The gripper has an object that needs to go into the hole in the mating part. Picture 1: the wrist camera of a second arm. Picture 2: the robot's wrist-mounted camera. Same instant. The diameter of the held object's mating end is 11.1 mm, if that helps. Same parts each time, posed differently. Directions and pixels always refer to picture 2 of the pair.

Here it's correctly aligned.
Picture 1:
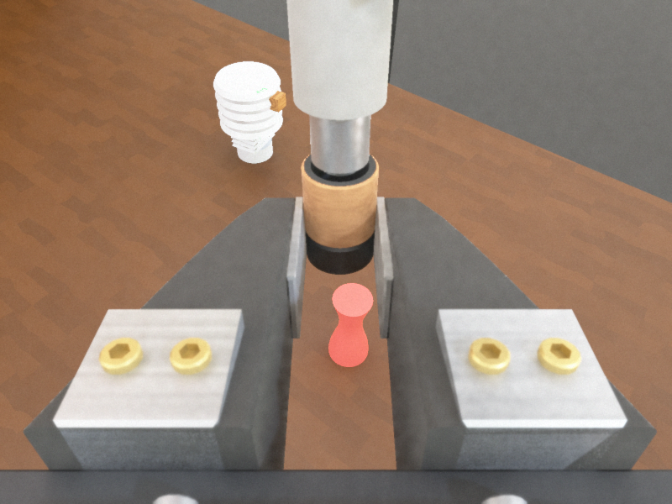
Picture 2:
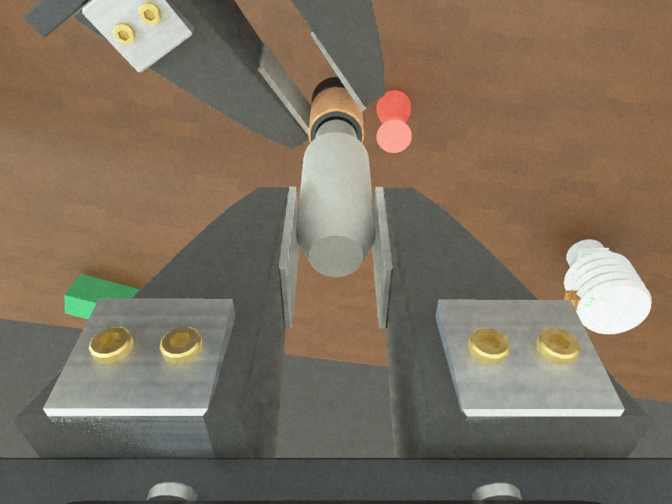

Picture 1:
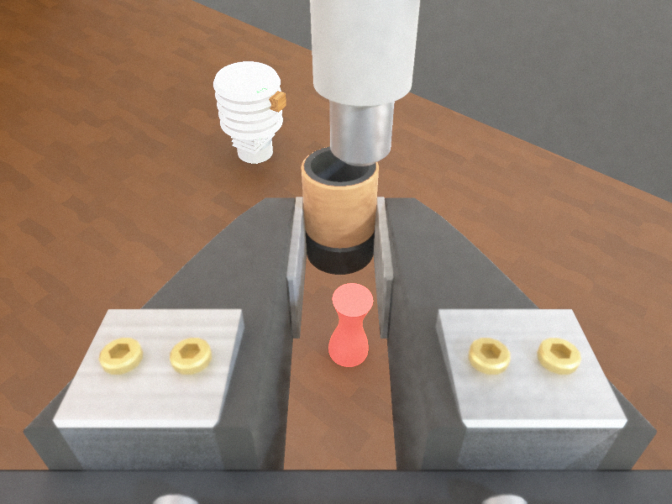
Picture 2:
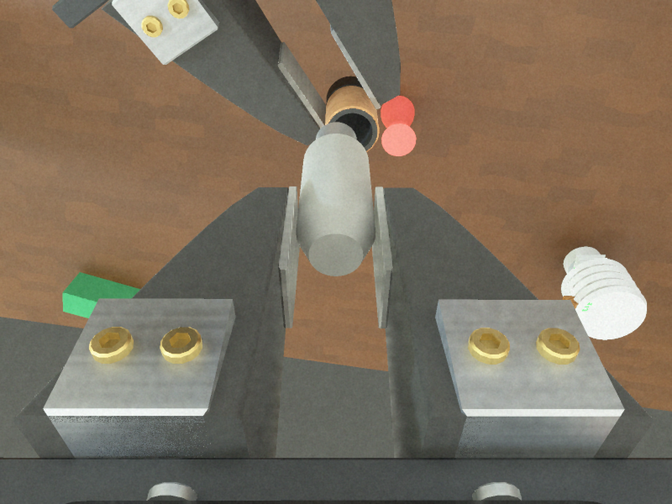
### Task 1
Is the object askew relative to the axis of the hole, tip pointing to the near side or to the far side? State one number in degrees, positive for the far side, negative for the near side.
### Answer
0
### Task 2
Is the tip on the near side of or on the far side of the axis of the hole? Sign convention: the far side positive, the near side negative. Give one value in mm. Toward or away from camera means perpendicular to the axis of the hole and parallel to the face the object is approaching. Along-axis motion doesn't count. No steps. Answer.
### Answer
-0.2
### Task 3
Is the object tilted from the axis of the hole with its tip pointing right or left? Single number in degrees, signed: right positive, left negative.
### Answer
0
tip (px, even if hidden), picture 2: (336, 138)
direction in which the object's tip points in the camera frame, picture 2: [0.00, -0.63, 0.78]

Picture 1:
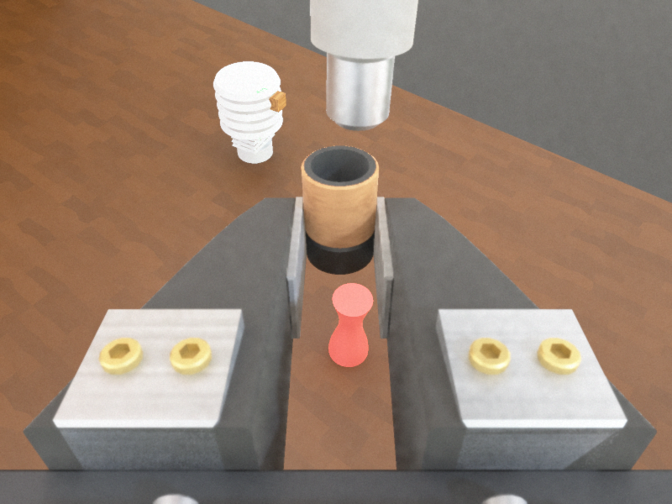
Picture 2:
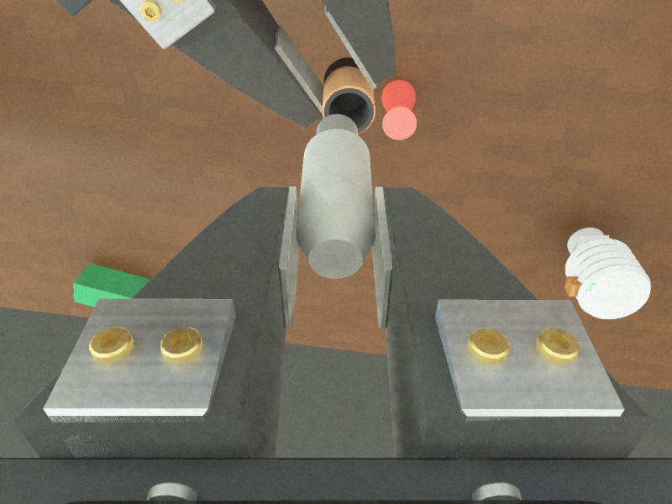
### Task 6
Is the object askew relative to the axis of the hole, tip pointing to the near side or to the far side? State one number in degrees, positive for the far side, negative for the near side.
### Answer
-3
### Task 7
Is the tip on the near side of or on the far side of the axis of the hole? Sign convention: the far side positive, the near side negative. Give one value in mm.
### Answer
+0.3
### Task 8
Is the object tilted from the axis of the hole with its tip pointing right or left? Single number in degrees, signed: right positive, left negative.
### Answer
0
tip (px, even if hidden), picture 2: (337, 130)
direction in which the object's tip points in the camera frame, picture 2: [0.00, -0.68, 0.73]

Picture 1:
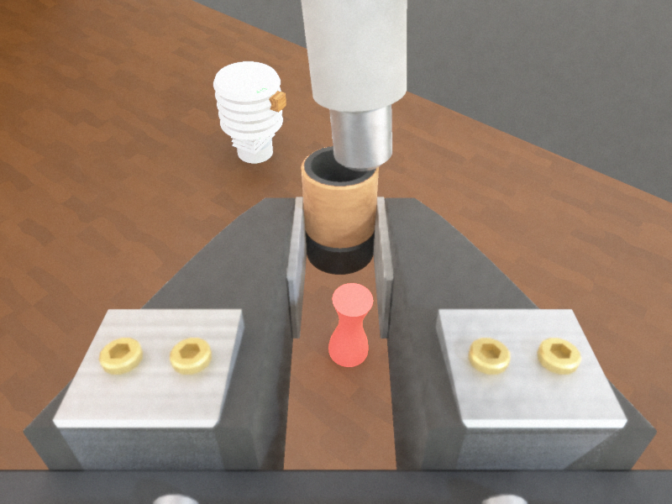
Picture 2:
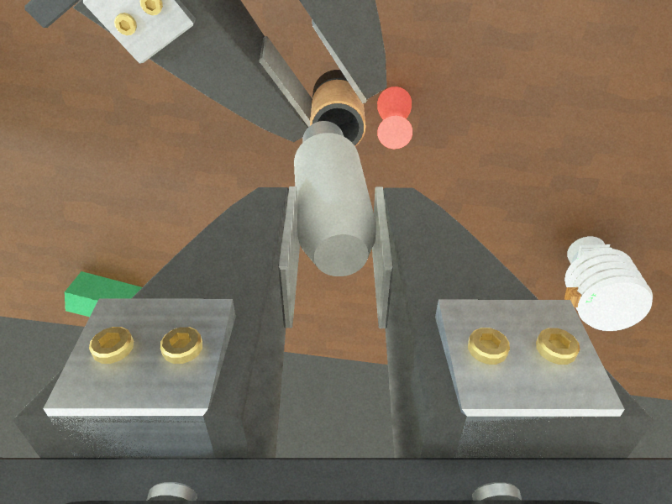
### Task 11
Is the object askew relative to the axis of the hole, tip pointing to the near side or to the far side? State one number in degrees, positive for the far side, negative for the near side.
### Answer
+1
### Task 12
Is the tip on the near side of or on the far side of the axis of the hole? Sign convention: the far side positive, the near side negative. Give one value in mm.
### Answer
+2.2
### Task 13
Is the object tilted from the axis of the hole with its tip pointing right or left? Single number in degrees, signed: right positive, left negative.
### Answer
-5
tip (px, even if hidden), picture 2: (322, 137)
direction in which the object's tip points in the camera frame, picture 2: [-0.10, -0.63, 0.77]

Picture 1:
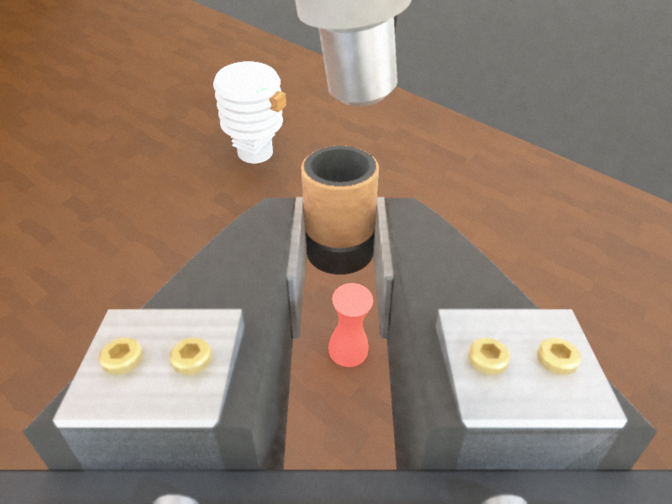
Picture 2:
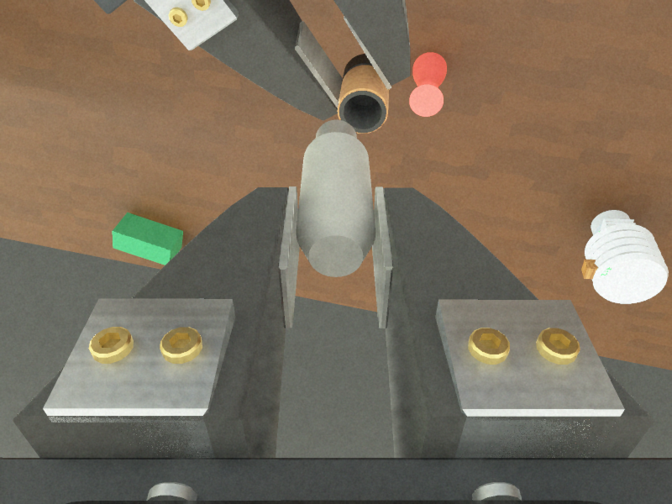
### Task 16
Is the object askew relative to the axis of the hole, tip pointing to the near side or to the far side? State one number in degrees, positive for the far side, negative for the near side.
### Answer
+7
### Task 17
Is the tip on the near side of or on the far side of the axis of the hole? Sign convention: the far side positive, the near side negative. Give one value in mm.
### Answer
-2.0
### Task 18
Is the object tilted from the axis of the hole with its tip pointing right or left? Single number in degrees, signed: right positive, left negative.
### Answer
-5
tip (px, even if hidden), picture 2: (336, 136)
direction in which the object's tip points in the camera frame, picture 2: [0.00, -0.64, 0.77]

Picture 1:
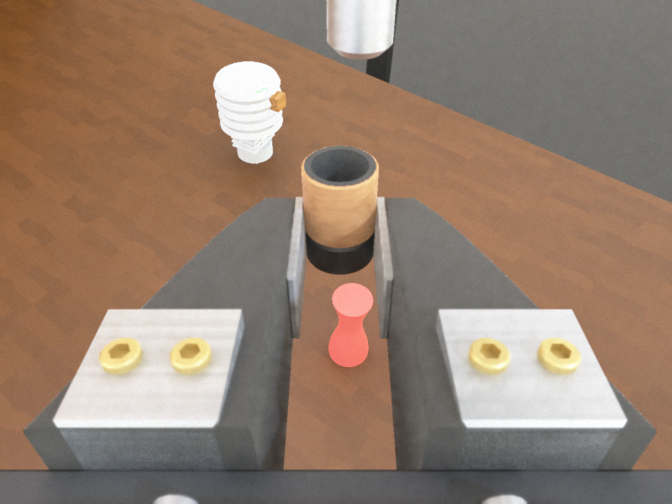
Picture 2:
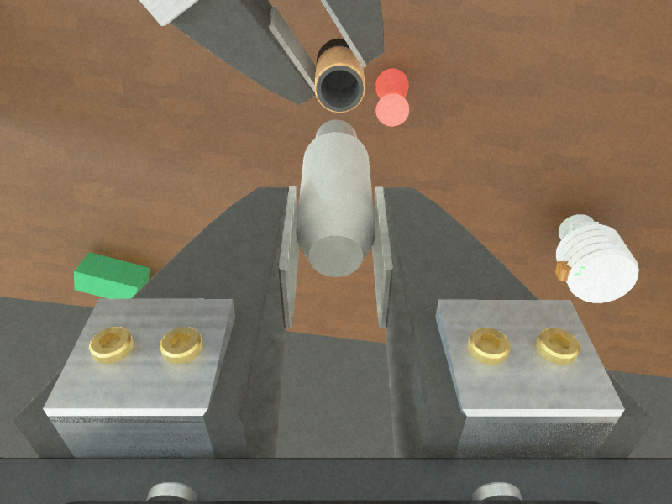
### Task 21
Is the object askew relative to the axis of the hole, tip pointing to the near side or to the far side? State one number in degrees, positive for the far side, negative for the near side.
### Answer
0
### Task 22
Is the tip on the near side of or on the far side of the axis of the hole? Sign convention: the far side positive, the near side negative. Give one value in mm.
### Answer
+4.5
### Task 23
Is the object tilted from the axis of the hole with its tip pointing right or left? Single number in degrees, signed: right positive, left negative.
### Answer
0
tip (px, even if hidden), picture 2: (336, 136)
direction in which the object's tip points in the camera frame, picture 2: [0.00, -0.64, 0.77]
